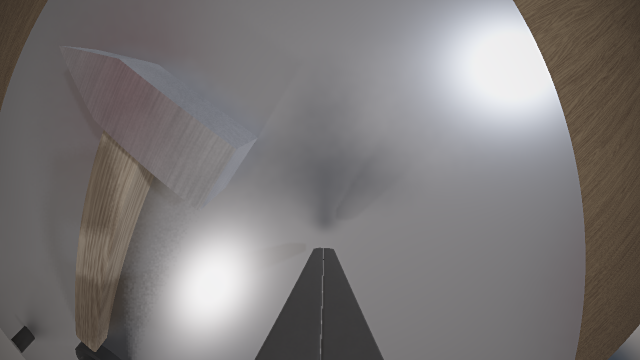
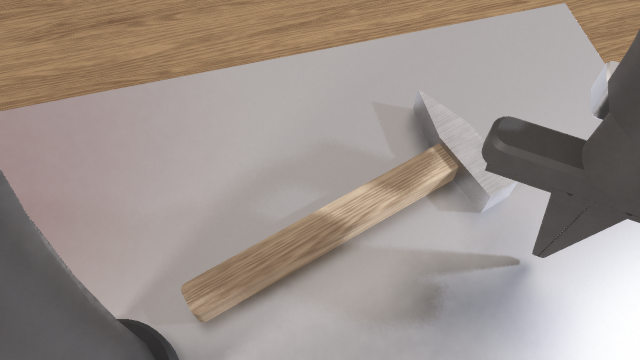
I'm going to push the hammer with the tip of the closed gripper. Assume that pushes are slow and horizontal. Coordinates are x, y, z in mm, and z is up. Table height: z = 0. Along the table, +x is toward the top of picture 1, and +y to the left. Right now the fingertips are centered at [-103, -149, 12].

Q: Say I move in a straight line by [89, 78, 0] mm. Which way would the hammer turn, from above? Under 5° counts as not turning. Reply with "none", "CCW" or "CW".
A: CCW

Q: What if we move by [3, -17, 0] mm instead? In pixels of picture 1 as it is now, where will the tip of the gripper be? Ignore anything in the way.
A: [361, 246]

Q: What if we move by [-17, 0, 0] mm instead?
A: [323, 281]
